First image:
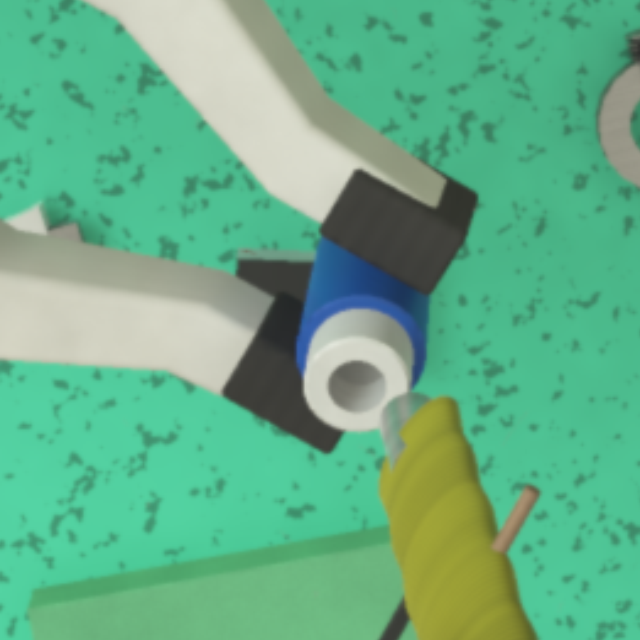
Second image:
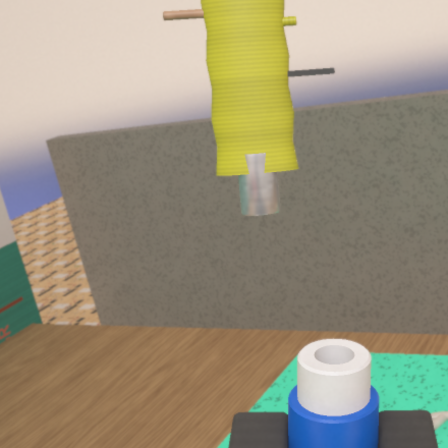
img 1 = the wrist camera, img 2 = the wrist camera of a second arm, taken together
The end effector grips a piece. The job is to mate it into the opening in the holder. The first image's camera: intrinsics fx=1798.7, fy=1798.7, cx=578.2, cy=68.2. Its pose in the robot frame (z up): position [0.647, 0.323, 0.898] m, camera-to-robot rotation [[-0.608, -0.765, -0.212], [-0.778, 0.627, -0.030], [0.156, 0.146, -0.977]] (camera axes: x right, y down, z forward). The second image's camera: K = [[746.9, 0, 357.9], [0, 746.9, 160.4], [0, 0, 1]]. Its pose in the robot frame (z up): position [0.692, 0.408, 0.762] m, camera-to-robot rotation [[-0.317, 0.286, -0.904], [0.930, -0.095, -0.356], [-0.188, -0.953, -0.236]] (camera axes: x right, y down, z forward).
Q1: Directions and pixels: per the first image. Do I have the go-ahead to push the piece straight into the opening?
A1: Not yet. Tilt the piece's back end 10.4° left, pivoting on its tip. Shift the piece 5.7 mm left and 10.1 mm to the far side. Then push it straight in.
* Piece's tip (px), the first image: [409, 418]
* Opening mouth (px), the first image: [357, 386]
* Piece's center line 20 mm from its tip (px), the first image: [442, 534]
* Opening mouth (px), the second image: [334, 354]
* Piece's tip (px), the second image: [261, 212]
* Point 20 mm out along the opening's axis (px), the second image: [336, 236]
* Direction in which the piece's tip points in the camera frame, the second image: [0.08, 0.99, 0.07]
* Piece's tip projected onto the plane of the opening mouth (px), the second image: [262, 351]
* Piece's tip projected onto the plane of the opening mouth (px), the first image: [417, 309]
